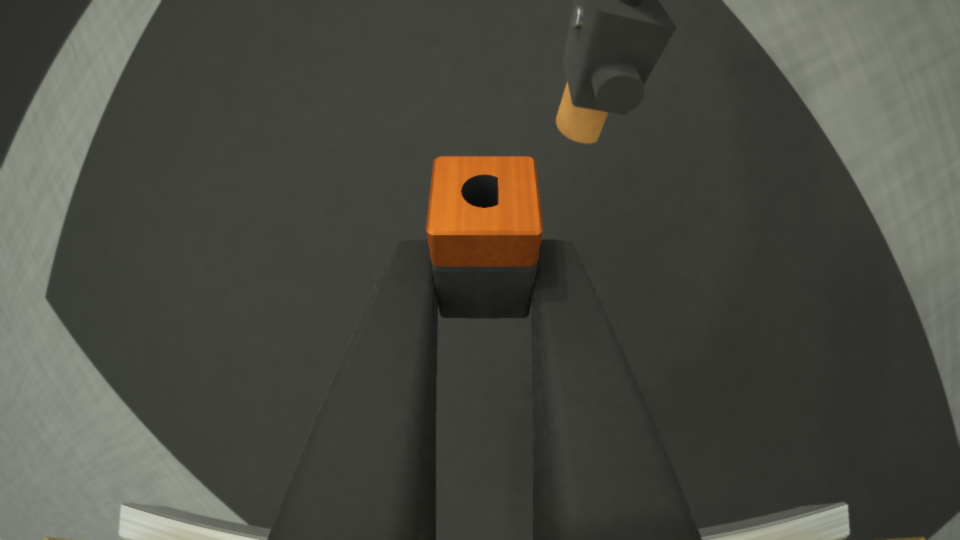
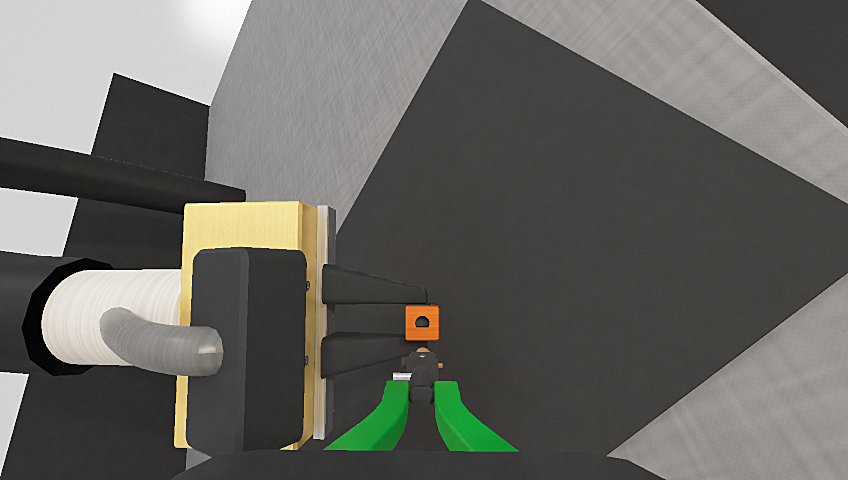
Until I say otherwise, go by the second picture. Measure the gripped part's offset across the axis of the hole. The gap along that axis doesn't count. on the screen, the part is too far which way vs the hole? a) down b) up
a
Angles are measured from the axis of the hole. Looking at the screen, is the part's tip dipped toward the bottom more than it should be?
No
